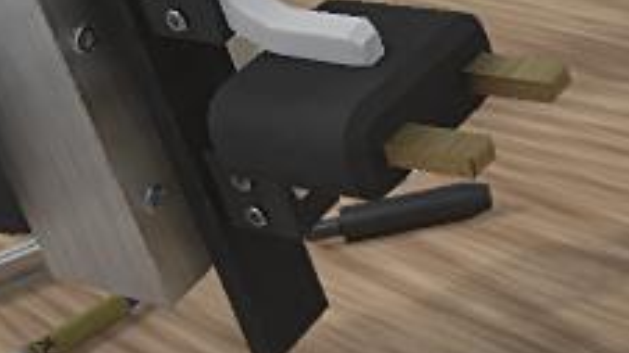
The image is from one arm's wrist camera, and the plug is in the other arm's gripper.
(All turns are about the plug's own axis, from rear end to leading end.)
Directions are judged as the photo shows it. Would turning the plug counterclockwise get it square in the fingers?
Yes

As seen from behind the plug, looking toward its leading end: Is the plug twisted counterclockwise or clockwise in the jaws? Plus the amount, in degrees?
Counterclockwise, 5°
